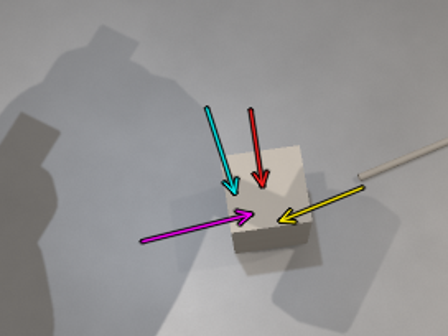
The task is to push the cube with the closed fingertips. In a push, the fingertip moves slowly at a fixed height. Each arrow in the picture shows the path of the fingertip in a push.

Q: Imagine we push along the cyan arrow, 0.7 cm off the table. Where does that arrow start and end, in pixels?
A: From (206, 107) to (234, 192)

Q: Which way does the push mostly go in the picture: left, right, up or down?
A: down

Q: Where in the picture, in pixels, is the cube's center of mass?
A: (265, 201)

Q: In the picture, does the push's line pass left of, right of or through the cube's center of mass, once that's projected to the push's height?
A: Left of it

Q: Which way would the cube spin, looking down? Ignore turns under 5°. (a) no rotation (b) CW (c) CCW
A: c
